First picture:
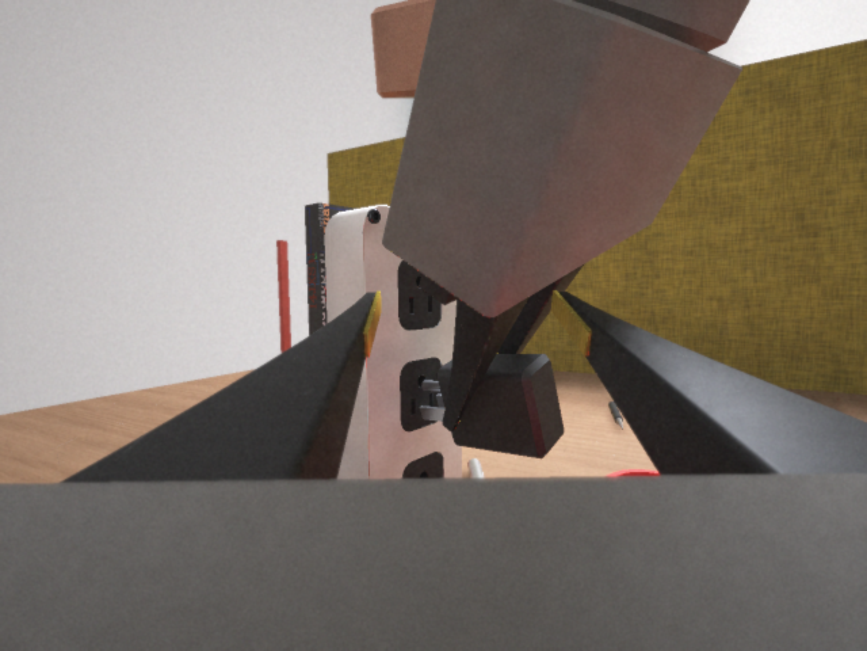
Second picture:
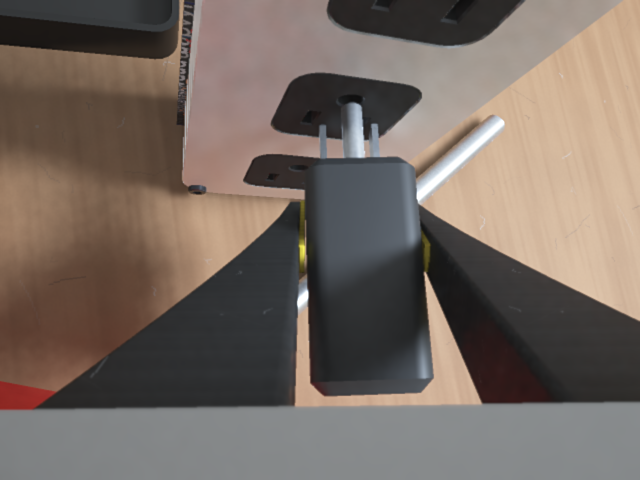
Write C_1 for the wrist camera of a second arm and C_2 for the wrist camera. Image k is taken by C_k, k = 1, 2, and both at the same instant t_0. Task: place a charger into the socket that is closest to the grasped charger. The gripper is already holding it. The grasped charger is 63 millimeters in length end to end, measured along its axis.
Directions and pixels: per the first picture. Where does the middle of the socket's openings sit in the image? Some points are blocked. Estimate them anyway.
(422, 393)
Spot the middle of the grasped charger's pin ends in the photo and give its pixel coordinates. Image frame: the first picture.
(427, 396)
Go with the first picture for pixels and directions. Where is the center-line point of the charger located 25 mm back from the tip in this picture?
(469, 399)
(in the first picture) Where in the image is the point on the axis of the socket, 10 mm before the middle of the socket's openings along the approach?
(438, 396)
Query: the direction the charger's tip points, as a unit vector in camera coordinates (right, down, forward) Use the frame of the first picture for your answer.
[-0.77, 0.04, 0.64]
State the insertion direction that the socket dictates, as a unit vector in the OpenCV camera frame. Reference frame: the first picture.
[-0.77, -0.04, 0.64]
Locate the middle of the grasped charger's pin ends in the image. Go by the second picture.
(349, 119)
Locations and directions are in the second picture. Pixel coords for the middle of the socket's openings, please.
(342, 112)
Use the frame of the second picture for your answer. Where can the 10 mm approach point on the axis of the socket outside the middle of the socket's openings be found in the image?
(342, 152)
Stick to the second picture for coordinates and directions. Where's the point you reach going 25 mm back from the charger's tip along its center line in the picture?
(354, 217)
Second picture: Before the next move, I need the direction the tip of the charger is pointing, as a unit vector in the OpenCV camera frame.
[-0.04, -0.96, 0.27]
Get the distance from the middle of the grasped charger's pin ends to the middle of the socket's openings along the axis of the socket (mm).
1 mm
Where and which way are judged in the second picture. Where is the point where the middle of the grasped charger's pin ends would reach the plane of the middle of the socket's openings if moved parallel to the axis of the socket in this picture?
(349, 116)
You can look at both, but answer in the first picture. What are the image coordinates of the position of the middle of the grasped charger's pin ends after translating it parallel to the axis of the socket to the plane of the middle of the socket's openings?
(426, 396)
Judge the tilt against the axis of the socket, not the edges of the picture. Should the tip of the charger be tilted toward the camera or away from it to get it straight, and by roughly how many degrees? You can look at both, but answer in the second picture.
Toward the camera, 4°
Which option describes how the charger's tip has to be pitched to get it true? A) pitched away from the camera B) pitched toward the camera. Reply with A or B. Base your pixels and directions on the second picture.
B
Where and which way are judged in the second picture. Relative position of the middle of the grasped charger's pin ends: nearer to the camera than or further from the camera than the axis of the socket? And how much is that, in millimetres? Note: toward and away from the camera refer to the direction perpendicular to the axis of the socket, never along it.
Further, 3 mm
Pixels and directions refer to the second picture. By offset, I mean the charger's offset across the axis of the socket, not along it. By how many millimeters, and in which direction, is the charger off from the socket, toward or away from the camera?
3 mm away from the camera
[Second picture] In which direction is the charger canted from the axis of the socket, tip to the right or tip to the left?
Left
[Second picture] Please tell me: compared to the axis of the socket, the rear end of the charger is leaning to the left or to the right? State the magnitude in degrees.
Right, 2°
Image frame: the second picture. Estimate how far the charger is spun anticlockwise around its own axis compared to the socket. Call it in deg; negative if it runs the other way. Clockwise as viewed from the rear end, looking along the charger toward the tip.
15
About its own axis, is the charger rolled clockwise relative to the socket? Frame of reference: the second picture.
No
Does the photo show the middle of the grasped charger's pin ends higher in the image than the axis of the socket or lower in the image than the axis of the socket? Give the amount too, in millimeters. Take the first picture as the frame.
Lower, 1 mm
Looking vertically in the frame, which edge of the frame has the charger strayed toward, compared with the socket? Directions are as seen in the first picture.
The bottom edge
